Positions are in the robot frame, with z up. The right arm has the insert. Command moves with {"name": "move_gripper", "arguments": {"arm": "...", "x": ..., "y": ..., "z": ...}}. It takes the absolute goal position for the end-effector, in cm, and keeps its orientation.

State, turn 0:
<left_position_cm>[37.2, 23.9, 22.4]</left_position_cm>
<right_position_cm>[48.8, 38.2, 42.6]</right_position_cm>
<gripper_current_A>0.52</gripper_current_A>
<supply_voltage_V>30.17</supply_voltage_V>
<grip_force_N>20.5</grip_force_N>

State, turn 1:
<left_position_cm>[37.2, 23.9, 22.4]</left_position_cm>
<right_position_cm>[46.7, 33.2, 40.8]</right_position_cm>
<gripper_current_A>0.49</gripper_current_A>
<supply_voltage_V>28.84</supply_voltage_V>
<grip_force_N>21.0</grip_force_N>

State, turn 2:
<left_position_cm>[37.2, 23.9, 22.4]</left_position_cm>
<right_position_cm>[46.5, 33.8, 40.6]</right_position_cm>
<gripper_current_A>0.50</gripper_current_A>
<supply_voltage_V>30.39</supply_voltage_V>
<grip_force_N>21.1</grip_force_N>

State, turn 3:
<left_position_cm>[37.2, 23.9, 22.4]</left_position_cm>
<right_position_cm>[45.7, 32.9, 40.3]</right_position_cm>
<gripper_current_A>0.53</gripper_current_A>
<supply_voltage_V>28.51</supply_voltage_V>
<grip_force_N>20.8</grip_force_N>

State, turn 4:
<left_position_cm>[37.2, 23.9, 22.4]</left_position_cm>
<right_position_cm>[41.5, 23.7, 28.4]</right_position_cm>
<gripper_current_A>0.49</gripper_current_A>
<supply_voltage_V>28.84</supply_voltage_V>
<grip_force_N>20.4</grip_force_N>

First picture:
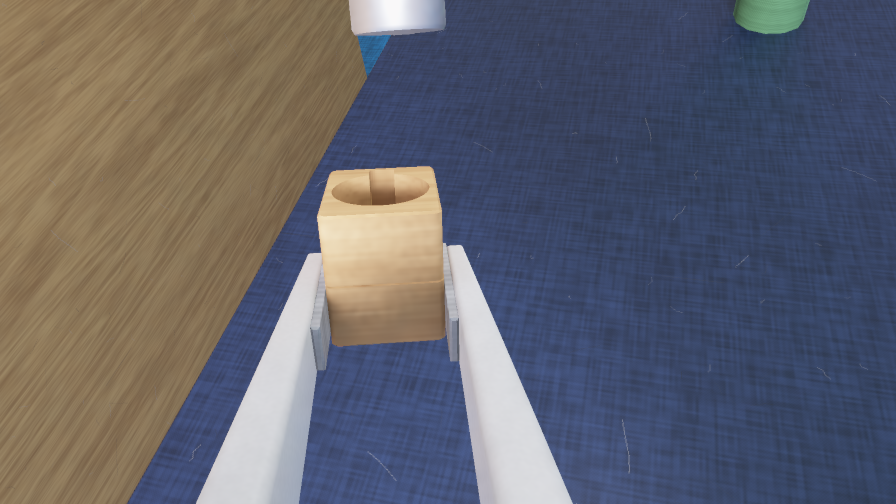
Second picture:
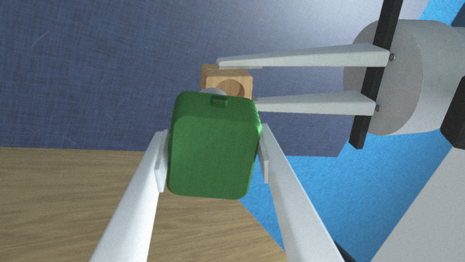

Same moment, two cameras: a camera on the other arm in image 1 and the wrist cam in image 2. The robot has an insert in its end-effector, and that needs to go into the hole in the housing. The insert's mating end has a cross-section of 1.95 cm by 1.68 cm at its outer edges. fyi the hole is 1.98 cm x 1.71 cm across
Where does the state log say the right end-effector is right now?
[41.5, 23.7, 28.4]

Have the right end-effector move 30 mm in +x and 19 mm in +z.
{"name": "move_gripper", "arguments": {"arm": "right", "x": 44.5, "y": 23.7, "z": 30.3}}
